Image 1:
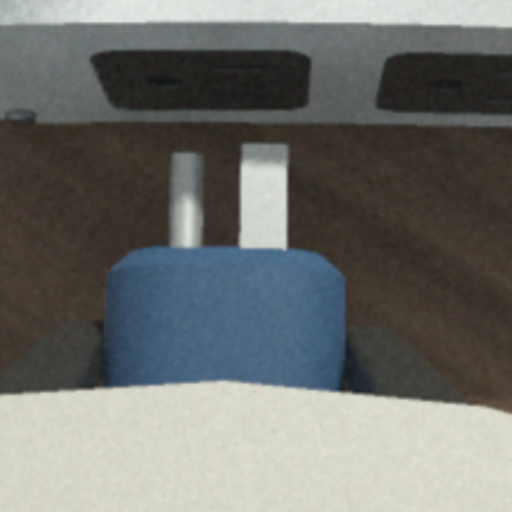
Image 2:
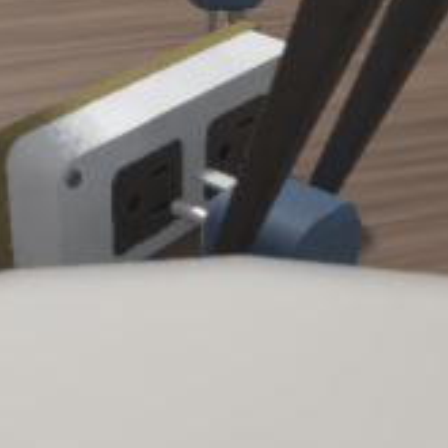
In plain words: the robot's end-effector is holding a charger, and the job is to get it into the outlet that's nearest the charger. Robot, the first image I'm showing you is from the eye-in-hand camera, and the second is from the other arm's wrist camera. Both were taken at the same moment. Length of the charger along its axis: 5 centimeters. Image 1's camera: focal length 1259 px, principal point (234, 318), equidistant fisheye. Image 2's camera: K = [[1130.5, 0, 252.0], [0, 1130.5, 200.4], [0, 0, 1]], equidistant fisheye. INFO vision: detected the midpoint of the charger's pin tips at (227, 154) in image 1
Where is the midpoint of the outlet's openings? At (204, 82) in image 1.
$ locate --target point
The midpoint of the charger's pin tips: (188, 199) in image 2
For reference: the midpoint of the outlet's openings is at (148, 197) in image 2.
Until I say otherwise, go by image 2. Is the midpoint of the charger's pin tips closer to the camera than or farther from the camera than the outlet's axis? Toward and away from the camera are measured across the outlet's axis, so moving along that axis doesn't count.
Farther

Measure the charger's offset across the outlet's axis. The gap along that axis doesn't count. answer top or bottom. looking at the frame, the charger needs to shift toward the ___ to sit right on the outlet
bottom

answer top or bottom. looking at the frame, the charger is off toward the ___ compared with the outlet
top

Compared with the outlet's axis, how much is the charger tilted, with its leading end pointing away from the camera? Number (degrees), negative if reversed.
0.1

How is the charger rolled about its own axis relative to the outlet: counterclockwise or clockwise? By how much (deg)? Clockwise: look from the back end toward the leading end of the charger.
Clockwise, 2.7°
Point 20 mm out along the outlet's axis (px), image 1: (201, 212)
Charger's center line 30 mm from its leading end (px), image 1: (224, 359)
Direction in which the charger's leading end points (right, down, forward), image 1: [0.02, -0.99, 0.14]
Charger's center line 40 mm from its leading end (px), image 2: (303, 248)
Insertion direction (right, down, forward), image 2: [-0.80, -0.34, 0.50]
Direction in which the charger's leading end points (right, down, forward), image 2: [-0.80, -0.33, 0.50]
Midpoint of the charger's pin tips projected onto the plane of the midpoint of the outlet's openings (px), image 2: (157, 185)
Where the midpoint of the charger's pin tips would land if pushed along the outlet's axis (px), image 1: (229, 78)

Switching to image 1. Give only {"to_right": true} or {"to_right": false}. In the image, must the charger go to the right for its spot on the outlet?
{"to_right": false}

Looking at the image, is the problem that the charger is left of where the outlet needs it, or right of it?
It's right of it.
